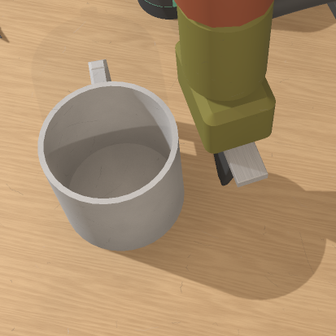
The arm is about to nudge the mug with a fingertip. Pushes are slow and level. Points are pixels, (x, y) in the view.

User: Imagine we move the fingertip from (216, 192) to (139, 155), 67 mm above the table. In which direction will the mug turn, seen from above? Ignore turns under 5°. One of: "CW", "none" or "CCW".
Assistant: none

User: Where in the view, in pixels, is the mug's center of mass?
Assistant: (117, 166)
